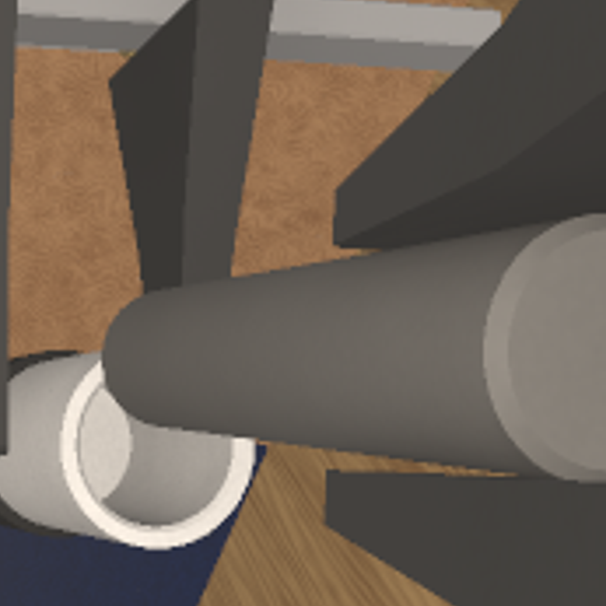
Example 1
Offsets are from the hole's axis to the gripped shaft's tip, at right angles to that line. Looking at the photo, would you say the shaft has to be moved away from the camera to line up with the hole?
No

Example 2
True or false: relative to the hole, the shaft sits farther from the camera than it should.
True

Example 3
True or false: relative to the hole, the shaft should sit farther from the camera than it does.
False

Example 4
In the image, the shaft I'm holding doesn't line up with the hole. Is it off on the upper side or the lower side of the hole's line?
upper

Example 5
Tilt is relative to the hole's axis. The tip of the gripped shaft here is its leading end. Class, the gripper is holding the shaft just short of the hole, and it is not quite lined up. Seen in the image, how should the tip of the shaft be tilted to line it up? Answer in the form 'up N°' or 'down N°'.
down 3°

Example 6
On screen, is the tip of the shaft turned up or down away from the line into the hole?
up

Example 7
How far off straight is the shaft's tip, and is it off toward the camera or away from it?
3°, away from the camera
